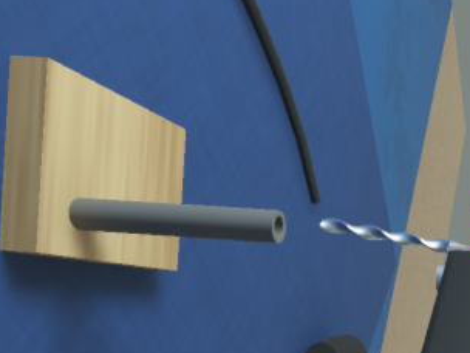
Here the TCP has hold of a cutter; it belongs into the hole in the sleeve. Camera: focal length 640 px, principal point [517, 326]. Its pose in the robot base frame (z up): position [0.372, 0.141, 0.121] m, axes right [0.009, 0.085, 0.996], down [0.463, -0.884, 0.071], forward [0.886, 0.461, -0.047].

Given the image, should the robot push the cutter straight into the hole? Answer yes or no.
No. Swing the cutter's tail end 7° toward the top of the picture and 4° nearer to the camera, pivoting on its leading end. Move the cutter 1 mm toward the bottom of the picture and 2 mm nearer to the camera. Then slide it straight in.
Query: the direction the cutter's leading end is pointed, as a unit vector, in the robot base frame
[-0.12, 0.06, -0.99]
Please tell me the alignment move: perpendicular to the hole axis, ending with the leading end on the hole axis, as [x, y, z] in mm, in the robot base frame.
[-0.7, -2.3, 0.0]
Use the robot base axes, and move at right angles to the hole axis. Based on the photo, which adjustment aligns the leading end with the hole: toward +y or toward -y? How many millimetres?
-y, 2 mm
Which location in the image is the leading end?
[322, 223]
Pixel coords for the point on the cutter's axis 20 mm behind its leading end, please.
[406, 239]
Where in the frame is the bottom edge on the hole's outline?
[279, 237]
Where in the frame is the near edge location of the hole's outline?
[274, 226]
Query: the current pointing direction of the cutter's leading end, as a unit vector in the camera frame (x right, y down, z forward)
[-0.98, -0.18, -0.03]
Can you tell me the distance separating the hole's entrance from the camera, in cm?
16.1 cm
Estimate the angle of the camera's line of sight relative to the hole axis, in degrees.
67°
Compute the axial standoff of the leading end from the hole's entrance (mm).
10 mm
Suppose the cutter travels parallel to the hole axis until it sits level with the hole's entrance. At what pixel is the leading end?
[282, 220]
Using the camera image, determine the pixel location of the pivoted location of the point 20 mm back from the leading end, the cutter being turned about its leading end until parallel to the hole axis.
[406, 228]
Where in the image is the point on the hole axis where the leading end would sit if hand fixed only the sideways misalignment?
[319, 229]
